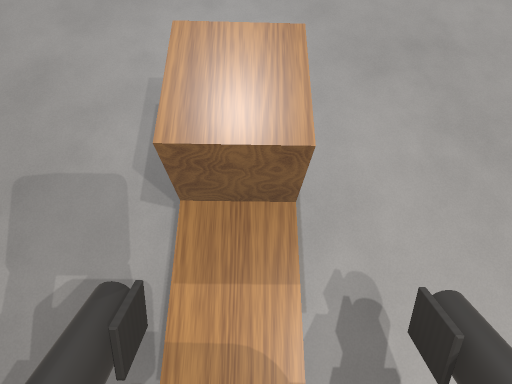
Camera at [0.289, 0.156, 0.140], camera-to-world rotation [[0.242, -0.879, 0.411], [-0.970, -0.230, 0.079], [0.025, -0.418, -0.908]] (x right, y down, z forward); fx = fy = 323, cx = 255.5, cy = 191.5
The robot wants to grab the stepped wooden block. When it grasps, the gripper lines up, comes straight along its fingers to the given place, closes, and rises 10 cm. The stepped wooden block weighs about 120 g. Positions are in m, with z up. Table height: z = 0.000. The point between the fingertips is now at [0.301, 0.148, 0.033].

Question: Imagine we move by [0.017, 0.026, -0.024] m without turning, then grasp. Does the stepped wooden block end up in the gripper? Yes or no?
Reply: Yes

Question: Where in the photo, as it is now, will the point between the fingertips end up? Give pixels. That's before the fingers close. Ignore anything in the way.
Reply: [221, 253]

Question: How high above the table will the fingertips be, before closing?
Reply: 0.009 m
